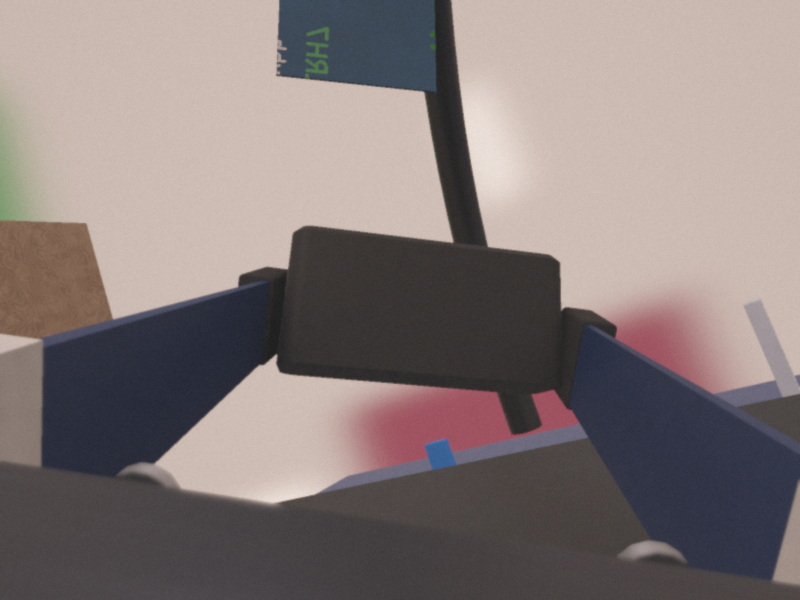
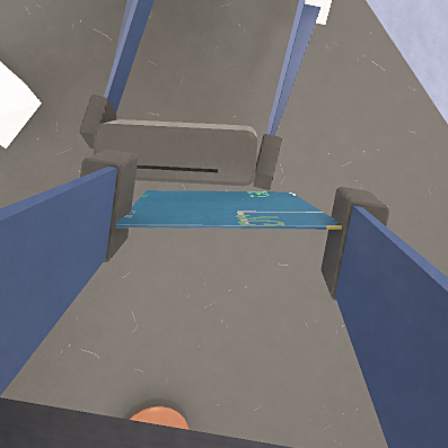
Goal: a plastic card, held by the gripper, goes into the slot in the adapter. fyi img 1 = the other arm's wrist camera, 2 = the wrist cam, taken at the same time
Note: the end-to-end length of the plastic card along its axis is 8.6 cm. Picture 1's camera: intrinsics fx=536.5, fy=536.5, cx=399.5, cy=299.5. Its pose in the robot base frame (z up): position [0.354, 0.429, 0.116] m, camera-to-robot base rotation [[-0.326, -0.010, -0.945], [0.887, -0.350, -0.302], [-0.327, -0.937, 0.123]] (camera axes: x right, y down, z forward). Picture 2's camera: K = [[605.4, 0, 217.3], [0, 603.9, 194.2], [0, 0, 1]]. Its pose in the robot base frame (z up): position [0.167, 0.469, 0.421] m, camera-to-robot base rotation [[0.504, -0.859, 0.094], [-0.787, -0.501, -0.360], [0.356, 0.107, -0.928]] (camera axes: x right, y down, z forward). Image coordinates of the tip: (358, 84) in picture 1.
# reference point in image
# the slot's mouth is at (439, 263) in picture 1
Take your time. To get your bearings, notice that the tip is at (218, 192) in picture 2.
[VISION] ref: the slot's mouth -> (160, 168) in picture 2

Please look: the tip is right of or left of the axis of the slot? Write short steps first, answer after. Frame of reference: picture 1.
Tip at (358, 84), slot at (439, 263)
Gap along the axis ≈ 60.1 mm
Pushed straight in, it lands at (341, 251)
Its miss has a component of 98.6 px left
Scale that way ≈ 3.22 px/mm
Offset = 98.6 / 3.22 = 30.6 mm
Answer: left
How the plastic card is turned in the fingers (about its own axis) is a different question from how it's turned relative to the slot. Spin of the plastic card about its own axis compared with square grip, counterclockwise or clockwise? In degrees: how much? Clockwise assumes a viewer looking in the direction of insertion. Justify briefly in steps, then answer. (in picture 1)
Across its tip, its midline runs from (280, 76) to (432, 92)
Square in the fingers, that would run from (281, 82) to (434, 86)
So it's rolled about 8° counterclockwise
Answer: counterclockwise, 8°
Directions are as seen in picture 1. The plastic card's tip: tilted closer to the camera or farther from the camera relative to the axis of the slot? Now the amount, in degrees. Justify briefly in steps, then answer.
Tip at (358, 84)
20 mm back along its center line: (358, 31)
If it were straight, that would be at (363, 35)
The difference has a component of 3.9 px closer to the camera
At about 2.17 px/mm, that's 3.9 / 2.17 = 1.8 mm
Its rear end leans asin(1.8 / 20) = 5° that way, so its tip points farther from the camera
Answer: farther, 5°
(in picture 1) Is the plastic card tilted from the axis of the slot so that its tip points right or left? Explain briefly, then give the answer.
Tip at (358, 84)
20 mm back along its center line: (358, 31)
If it were straight, that would be at (363, 35)
The difference has a component of 4.1 px left
At about 2.9 px/mm, that's 4.1 / 2.9 = 1.4 mm
Its rear end leans asin(1.4 / 20) = 4° that way, so its tip points right
Answer: right
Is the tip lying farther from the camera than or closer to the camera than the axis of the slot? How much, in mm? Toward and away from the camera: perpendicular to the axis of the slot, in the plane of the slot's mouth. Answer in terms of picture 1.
closer, 4.1 mm
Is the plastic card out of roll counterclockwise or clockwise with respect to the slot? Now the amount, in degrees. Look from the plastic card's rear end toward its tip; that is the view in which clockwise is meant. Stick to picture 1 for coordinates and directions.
counterclockwise, 2°
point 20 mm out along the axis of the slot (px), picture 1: (442, 205)
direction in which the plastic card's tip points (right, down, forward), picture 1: [0.01, 0.98, -0.18]
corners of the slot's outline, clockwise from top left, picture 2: (105, 163), (216, 169), (216, 172), (105, 166)
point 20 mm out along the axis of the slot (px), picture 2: (153, 174)
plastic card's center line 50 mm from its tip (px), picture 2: (224, 208)
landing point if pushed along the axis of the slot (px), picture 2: (225, 170)
